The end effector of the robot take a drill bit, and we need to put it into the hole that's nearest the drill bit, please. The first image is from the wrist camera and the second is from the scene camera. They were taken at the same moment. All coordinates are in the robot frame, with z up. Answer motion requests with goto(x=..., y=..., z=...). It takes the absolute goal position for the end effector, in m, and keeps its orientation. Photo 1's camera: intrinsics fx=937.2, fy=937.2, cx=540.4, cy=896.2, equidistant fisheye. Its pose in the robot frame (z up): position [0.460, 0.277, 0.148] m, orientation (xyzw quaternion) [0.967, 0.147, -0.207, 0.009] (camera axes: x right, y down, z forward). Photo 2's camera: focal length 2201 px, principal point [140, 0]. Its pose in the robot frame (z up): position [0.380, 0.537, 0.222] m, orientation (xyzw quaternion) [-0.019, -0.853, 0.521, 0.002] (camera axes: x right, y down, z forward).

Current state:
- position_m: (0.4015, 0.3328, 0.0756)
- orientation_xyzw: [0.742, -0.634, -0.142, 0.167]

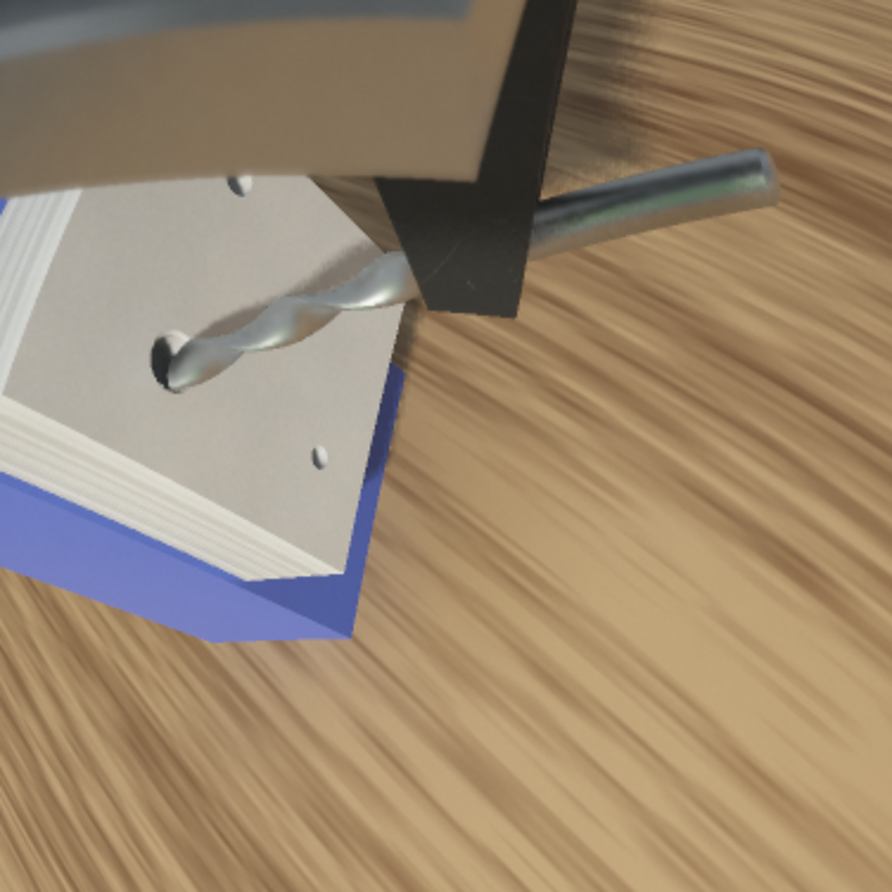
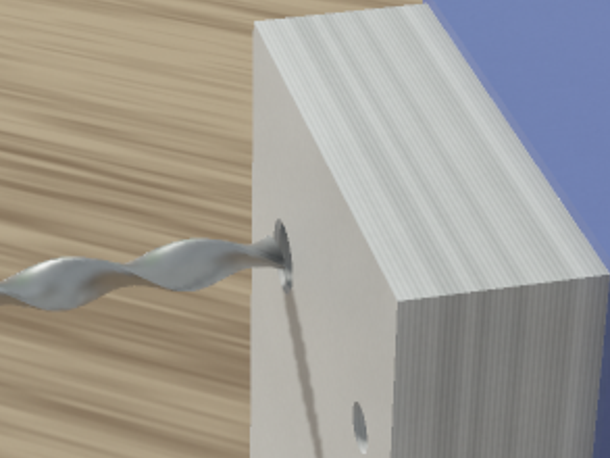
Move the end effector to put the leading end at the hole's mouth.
goto(x=0.4008, y=0.3342, z=0.0759)
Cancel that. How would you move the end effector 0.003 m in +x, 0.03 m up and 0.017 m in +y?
goto(x=0.4045, y=0.3498, z=0.1056)
